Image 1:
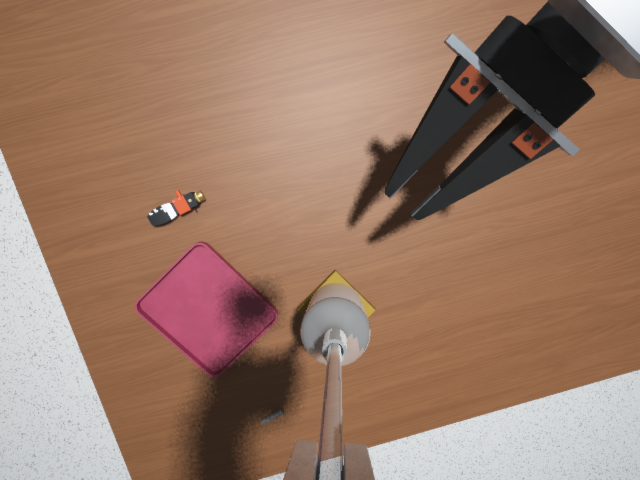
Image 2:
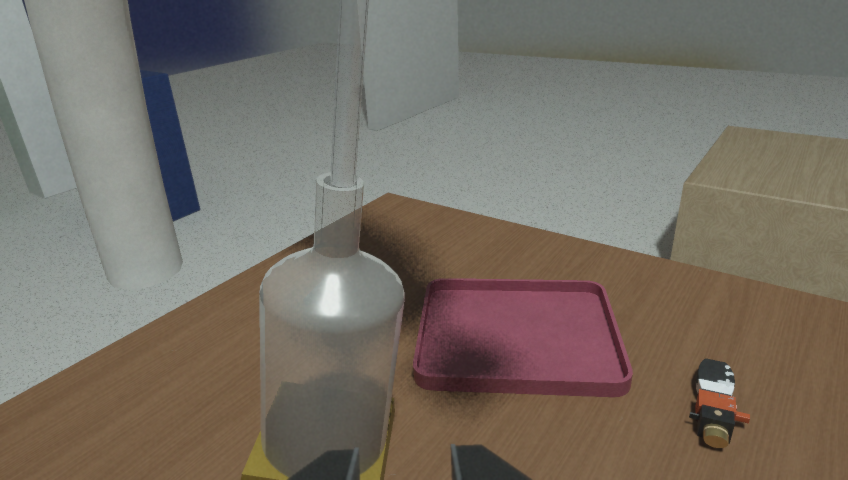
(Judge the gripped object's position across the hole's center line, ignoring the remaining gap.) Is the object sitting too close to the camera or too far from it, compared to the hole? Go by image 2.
Too close
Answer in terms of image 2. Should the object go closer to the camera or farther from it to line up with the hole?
Farther
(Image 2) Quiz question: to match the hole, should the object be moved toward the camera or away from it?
Away from it
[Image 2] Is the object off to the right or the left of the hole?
It's off to the right.
